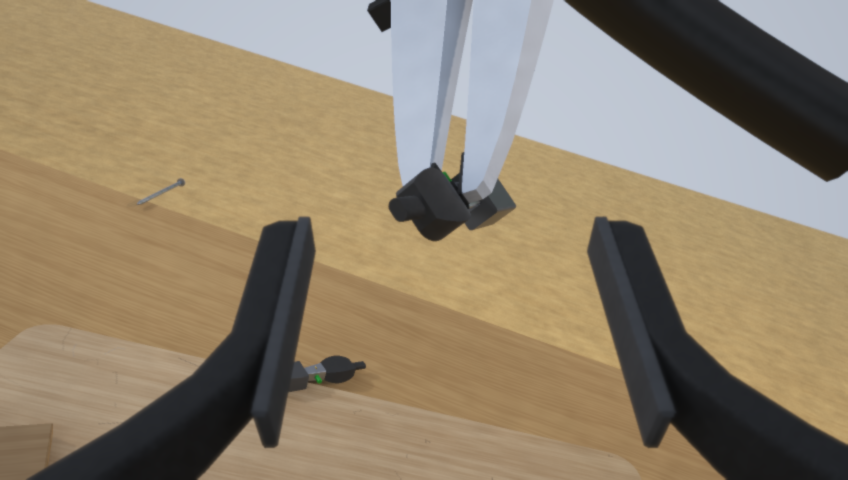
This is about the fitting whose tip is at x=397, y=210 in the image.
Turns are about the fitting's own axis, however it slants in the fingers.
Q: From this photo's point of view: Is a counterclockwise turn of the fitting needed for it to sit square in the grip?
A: No
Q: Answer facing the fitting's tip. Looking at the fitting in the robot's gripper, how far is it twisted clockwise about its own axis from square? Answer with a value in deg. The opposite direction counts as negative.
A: -19
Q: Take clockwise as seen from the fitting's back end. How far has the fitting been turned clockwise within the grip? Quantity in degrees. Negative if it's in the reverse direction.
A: 19
